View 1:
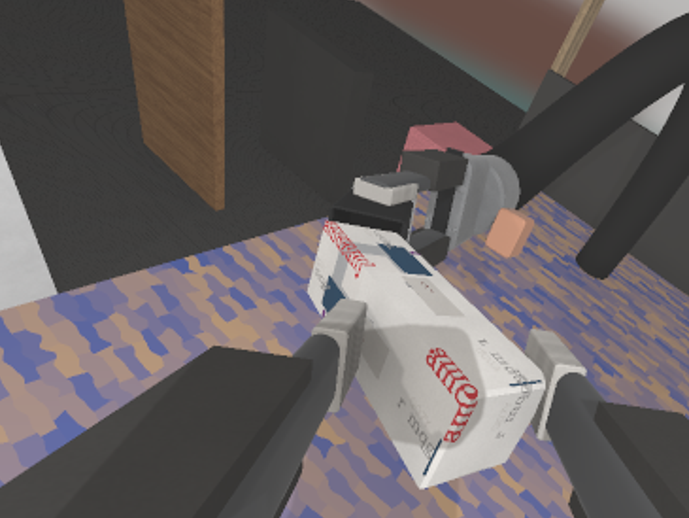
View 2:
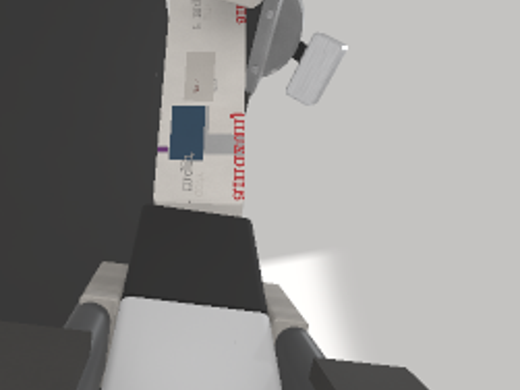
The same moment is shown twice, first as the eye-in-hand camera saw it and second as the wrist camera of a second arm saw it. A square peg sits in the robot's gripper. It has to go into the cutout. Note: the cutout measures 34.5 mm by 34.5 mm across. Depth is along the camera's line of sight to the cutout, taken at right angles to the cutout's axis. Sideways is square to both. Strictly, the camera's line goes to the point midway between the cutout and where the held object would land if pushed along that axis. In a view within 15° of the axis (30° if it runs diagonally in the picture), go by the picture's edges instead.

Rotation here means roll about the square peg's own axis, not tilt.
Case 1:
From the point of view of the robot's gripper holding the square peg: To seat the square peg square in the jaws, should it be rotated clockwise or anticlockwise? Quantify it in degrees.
anticlockwise, 13°
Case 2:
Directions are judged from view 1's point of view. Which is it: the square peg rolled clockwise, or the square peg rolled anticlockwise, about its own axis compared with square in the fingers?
clockwise
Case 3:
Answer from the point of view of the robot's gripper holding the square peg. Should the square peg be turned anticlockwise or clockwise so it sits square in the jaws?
anticlockwise
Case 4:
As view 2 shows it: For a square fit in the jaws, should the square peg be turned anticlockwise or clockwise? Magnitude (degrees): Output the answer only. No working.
clockwise, 13°
